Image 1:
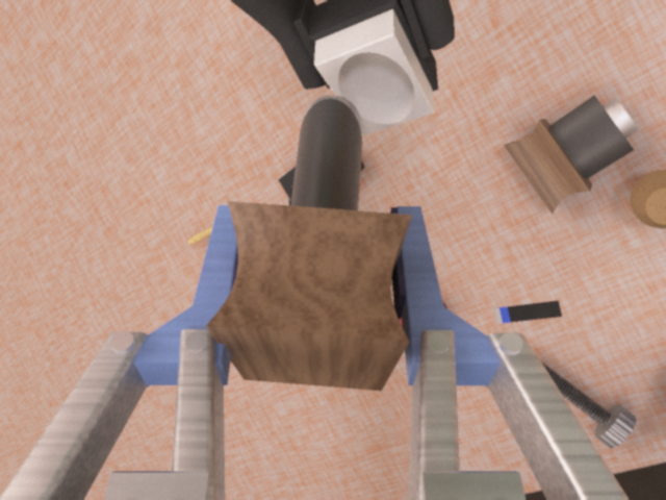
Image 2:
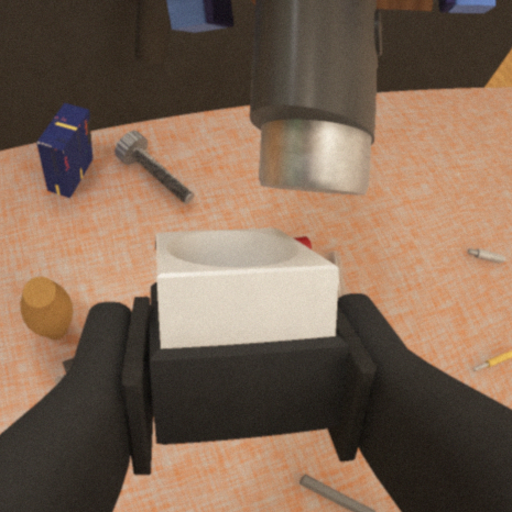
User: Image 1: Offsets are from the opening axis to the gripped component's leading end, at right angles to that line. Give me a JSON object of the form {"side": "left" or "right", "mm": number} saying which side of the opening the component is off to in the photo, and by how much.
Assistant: {"side": "left", "mm": 12.2}
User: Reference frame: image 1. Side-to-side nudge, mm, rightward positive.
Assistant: 12.2 mm
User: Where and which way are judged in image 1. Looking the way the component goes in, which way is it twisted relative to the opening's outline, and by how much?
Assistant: Clockwise, 29°
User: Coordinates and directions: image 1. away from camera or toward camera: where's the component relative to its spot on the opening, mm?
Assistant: away from camera, 3.7 mm
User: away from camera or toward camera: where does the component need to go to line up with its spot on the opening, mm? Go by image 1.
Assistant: toward camera, 3.7 mm
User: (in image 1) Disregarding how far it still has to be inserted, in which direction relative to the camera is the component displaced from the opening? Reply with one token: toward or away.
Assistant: away
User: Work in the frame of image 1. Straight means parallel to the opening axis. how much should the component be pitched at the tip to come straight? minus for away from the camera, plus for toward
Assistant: -7°
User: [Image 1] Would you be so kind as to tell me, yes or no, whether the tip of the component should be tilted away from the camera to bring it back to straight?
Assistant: Yes
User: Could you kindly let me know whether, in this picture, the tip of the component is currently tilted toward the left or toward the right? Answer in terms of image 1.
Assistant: The tip is tilted toward the right.
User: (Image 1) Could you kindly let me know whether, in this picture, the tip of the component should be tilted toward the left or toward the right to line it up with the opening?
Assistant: The tip should be tilted toward the left.
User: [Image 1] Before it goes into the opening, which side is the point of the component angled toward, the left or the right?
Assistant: It's angled toward the right.
